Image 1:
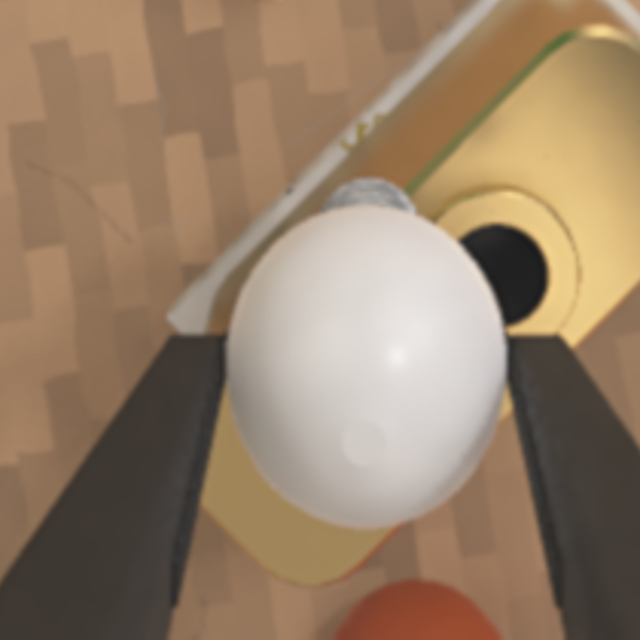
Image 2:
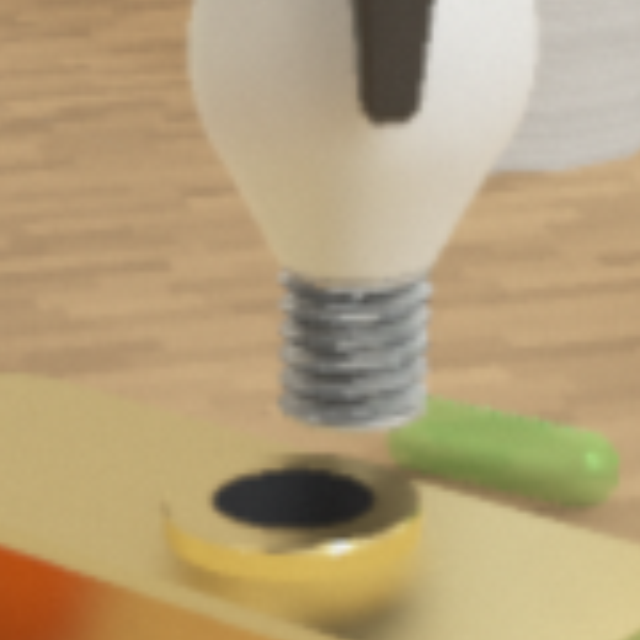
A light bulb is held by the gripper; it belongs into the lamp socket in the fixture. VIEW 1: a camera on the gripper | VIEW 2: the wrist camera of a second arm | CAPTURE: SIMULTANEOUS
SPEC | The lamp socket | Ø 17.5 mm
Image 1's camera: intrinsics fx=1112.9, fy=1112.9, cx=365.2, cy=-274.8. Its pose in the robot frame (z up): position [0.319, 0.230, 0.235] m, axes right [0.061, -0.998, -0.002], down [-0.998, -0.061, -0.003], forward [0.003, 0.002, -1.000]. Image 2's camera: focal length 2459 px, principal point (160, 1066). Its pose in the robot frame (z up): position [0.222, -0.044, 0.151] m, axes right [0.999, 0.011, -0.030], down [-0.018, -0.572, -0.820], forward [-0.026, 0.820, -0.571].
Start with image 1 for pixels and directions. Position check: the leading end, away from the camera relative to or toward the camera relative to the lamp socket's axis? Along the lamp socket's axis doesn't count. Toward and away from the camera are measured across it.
toward

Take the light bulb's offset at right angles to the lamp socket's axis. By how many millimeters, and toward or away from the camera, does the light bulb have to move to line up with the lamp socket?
11 mm away from the camera.

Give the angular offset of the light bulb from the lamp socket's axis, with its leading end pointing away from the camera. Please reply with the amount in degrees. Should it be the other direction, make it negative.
0.8

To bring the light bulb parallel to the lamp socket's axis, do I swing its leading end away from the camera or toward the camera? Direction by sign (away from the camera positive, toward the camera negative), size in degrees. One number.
-0.8

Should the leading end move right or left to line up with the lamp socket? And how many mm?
right, 20 mm

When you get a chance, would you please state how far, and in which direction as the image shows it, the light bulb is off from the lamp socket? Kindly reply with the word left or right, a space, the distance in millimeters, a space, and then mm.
left 20 mm
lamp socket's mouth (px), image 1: (497, 275)
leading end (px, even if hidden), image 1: (368, 227)
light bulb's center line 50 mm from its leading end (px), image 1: (365, 412)
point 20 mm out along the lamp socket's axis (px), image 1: (512, 343)
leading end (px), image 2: (351, 409)
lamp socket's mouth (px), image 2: (292, 498)
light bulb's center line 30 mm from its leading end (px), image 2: (359, 131)
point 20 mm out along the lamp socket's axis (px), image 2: (293, 309)
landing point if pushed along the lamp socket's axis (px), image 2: (351, 423)
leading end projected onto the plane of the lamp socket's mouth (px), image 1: (368, 223)
